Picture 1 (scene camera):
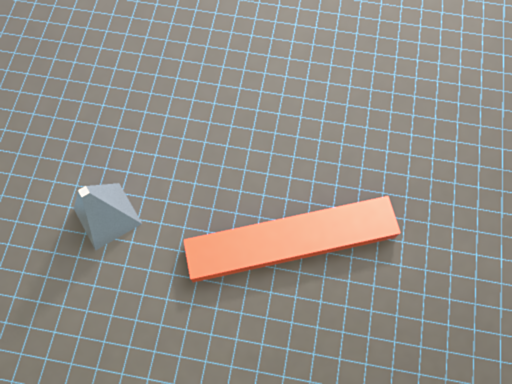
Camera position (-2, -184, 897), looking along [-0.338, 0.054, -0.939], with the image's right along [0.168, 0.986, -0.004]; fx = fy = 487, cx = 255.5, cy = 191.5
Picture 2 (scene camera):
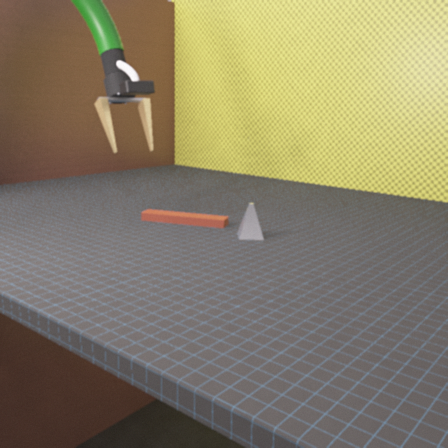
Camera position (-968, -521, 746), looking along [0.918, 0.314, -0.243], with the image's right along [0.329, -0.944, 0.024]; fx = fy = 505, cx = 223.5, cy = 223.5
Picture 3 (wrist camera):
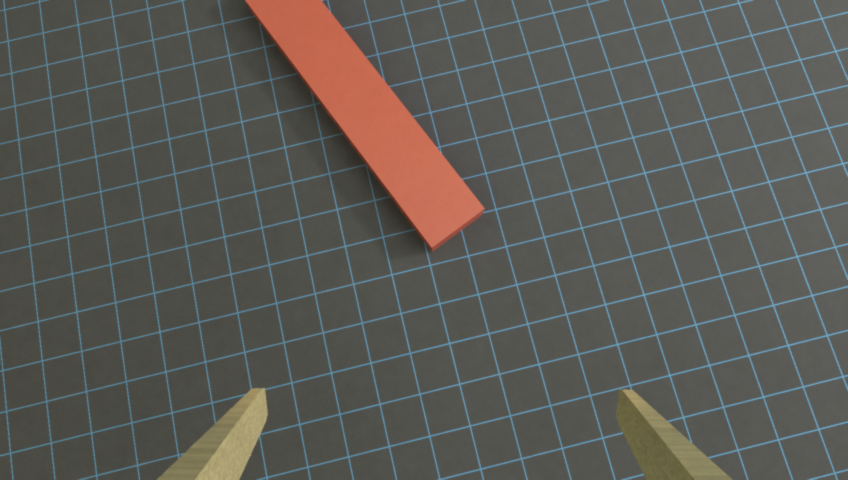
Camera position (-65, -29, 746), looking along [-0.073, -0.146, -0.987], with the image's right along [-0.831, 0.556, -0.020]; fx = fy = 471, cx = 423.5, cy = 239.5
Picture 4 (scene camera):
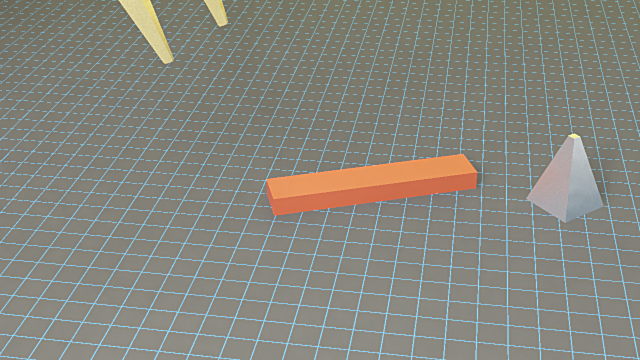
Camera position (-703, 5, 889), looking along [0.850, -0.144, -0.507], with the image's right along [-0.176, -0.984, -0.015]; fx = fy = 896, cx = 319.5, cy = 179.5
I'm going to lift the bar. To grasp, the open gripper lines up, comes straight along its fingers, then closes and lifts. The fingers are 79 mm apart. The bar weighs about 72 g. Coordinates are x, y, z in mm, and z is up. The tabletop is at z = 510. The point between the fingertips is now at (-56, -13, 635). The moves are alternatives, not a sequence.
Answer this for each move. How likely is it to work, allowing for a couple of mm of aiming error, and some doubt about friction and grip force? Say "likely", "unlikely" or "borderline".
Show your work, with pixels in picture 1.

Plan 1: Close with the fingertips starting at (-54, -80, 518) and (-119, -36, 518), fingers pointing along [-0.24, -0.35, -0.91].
Open fingertips: (378, 275) and (410, 189)
Their height above the table: 8 mm
Way in: clear.
The fingers overlap it by 7 mm from their tips.
They meet a corner or a slope.
That's too steep for friction to hold.
Answer: unlikely

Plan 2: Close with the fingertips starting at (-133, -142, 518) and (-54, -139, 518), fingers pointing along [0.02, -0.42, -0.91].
Open fingertips: (280, 194) and (304, 288)
Their height above the table: 8 mm
Way in: clear.
The fingers overlap it by 9 mm from their tips.
Width at the pads: 31 mm
Once gripped, the pads press on it head-on.
Weight: about 72 g
Center of mass: (291, 238)
The pads can hold that.
Answer: likely
